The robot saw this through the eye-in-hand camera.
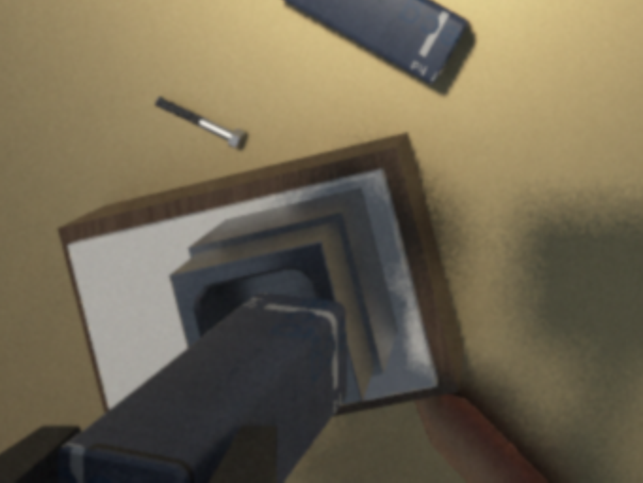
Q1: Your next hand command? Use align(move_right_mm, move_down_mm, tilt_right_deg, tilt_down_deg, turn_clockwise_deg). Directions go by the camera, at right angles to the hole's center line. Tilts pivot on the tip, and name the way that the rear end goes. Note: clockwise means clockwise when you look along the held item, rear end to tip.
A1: align(-11.9, 3.5, 11, -2, -14)
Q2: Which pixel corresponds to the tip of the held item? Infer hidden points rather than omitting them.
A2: (300, 345)
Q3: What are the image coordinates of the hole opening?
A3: (263, 338)
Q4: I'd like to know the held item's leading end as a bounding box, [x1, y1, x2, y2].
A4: [256, 293, 345, 399]
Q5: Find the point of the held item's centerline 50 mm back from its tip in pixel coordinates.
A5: (172, 477)
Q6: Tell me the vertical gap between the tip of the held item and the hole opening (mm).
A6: 10.9 mm
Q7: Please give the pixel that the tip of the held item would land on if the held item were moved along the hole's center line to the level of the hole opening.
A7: (311, 326)
